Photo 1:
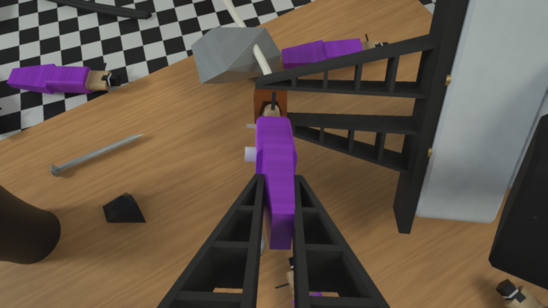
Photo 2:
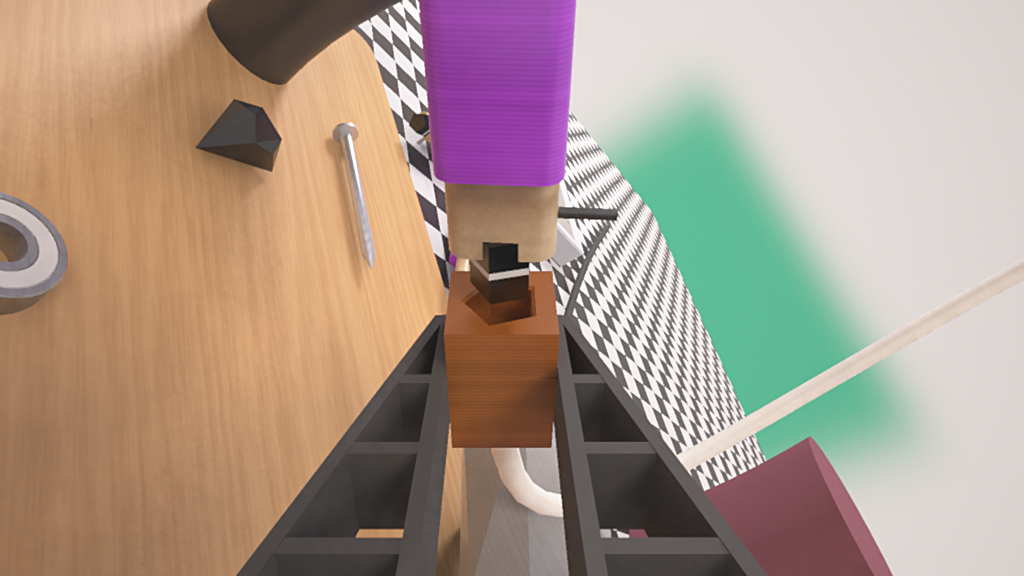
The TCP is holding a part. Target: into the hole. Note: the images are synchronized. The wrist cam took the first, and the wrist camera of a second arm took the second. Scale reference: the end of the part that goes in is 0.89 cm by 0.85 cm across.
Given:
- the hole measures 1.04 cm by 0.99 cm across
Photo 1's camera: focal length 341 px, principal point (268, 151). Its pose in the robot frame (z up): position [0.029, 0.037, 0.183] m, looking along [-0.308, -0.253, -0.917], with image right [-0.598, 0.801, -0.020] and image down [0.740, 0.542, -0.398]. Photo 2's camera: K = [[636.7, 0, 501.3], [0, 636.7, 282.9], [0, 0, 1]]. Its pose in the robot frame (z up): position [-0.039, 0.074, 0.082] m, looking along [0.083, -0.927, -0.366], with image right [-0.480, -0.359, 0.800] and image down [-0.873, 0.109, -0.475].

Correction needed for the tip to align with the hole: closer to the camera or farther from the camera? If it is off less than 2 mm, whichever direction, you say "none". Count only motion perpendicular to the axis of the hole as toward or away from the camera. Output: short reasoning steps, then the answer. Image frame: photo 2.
Photo 2: tip at (502, 285), hole at (501, 300)
Photo 1: tip at (270, 113), hole at (270, 111)
Let g be the gap along the axis, d the offset away from photo 2's camera, and s the offset to the right in photo 2
s ≈ 0.1 mm
In photo 2 it looks 2.2 mm out along the axis: 0.79 g + 0.61 d = 2.2
In photo 1 it looks 0.0 mm across the axis (right is positive): -1.0 d - 0.09 s = 0.0
Solving: g = 2.8 mm, d = 0.0 mm
=> none
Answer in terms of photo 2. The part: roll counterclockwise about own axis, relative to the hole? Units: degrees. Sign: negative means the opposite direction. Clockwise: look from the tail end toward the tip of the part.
-5
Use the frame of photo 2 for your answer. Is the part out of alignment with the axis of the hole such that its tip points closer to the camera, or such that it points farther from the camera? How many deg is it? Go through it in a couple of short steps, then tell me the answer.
If it were straight, the part would be seen about 54° from end-on
It's seen about 50° from end-on
Its tail end leans 54 - 50 = 4° closer to the camera, so its tip points farther from the camera
=> farther, 4°
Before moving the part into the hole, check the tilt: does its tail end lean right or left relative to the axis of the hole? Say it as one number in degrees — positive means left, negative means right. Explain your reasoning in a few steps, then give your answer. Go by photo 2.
Tip at (502, 285)
30 mm back along its center line: (501, 83)
If it were straight, that would be at (502, 76)
The difference has a component of 1.7 px left
At about 8.74 px/mm, that's 1.7 / 8.74 = 0.2 mm
Its tail end leans asin(0.2 / 30) = 0° that way
=> 0
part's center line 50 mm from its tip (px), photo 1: (276, 174)
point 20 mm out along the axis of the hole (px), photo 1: (268, 130)
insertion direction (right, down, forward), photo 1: [0.04, -0.50, 0.87]
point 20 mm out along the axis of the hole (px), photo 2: (501, 176)
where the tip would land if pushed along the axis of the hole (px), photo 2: (502, 301)
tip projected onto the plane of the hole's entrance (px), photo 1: (270, 110)
